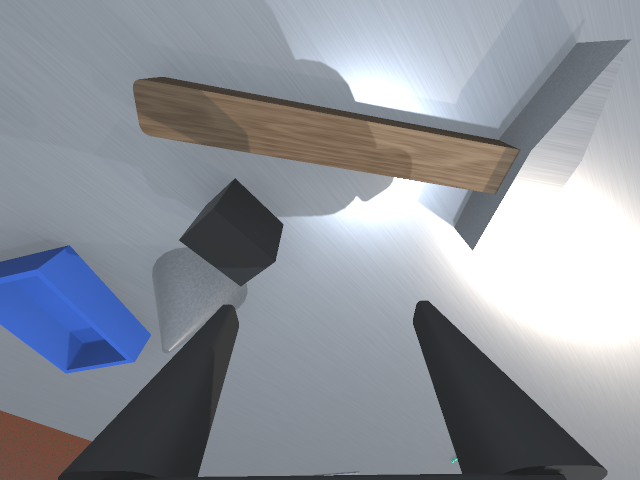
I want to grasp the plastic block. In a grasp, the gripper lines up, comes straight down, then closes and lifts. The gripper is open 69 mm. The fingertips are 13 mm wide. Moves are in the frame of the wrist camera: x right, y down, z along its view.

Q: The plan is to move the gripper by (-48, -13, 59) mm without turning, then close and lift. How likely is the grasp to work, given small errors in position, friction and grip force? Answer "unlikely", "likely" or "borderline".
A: unlikely

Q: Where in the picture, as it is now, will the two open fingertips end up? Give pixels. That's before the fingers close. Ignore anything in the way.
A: (187, 266) and (301, 264)

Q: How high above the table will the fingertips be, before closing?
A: 19 mm

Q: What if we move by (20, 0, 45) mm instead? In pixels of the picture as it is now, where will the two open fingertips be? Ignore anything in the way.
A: (297, 293) and (422, 290)

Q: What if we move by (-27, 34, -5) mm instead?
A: (160, 408) and (345, 405)

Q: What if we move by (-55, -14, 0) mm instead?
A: (95, 280) and (272, 276)

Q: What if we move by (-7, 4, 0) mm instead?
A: (218, 324) and (396, 321)

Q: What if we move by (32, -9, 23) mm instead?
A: (318, 284) and (465, 280)

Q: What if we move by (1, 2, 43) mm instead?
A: (263, 297) and (389, 295)

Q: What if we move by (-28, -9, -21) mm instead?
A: (125, 306) and (346, 302)

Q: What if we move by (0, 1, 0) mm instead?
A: (236, 317) and (414, 314)
